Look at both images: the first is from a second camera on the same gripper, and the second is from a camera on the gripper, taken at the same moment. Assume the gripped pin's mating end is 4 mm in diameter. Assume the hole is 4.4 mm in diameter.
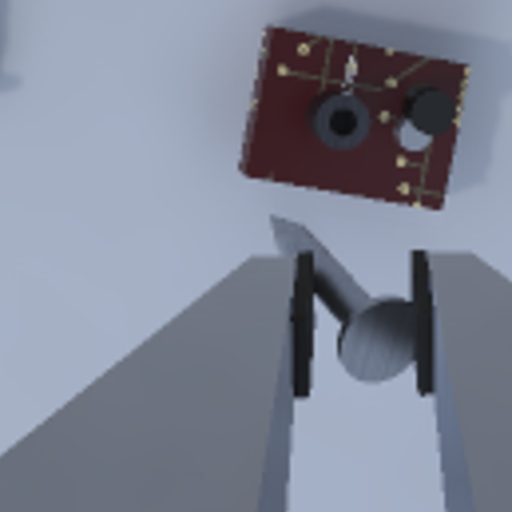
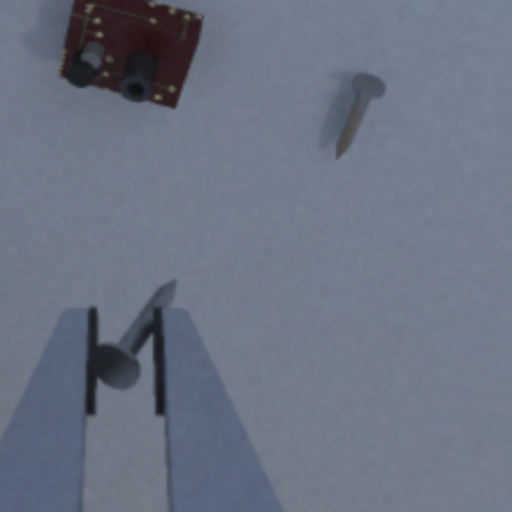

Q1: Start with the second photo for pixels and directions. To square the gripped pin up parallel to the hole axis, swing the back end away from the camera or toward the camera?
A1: away
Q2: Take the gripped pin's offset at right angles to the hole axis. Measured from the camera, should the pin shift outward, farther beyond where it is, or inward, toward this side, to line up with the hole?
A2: Outward
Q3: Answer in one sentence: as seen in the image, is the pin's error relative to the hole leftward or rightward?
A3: Its error is rightward.
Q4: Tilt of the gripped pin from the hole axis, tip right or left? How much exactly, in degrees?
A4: right, 17°
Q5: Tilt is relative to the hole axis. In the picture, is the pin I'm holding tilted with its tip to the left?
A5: No
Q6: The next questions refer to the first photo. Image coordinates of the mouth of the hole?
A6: (342, 122)
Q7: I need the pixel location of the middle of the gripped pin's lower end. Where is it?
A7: (272, 217)
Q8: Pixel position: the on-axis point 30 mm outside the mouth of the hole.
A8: (378, 142)
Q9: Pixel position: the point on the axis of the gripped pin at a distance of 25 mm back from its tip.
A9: (367, 324)
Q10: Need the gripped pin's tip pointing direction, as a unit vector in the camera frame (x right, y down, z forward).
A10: [-0.42, -0.36, 0.83]
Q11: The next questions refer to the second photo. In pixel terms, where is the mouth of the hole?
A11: (135, 89)
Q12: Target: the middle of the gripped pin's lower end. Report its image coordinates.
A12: (175, 280)
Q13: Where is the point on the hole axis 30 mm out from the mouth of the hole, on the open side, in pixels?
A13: (114, 174)
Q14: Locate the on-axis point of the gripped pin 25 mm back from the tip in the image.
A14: (122, 355)
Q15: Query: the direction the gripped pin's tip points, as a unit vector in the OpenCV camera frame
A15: [0.41, -0.36, 0.84]
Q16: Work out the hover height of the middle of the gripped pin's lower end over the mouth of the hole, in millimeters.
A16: 60.7 mm
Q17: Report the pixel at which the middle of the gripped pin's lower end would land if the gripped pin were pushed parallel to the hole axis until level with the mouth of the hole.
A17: (207, 83)
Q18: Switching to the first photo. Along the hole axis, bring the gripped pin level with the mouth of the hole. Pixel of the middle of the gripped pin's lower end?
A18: (227, 155)
